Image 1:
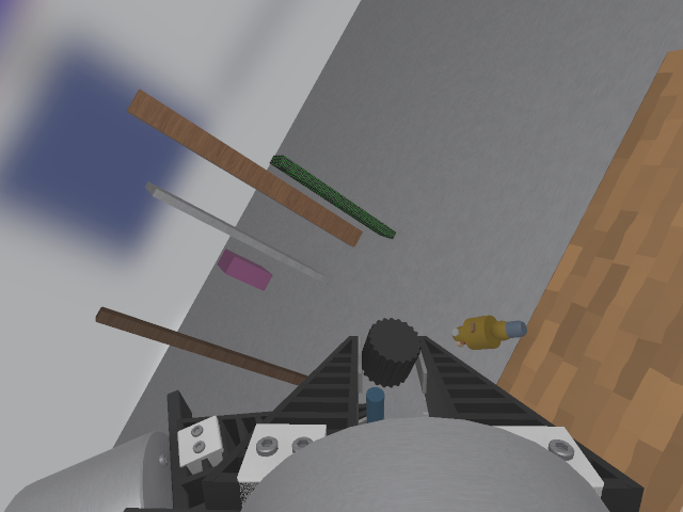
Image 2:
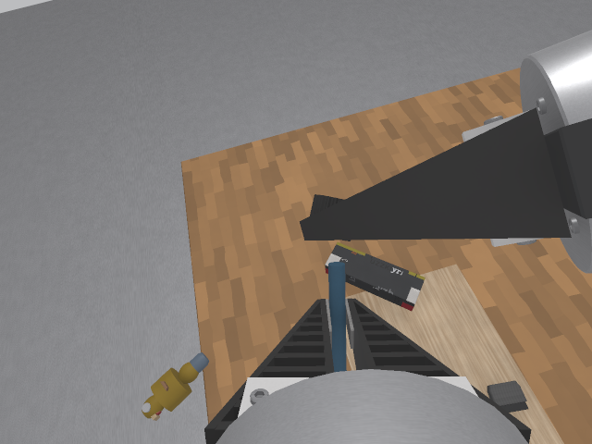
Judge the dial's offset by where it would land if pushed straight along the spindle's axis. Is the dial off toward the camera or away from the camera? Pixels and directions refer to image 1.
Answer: away from the camera

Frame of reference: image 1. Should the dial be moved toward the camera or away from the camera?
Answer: toward the camera

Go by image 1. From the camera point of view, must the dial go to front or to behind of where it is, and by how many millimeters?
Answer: To front, 5.5 mm

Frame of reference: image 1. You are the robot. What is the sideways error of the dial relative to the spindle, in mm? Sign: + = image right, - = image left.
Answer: +3.4 mm

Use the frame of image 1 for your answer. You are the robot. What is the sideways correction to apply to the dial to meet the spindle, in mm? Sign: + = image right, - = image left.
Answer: -3.4 mm

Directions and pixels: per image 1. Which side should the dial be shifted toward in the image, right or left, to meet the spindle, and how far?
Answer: Left, 3.4 mm

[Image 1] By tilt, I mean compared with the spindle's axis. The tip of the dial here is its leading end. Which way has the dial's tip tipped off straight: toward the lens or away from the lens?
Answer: Away from the lens, by 9°.

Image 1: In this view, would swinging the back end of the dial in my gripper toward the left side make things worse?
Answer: No

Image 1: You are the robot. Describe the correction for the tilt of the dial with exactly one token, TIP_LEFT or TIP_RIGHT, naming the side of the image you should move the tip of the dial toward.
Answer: TIP_RIGHT
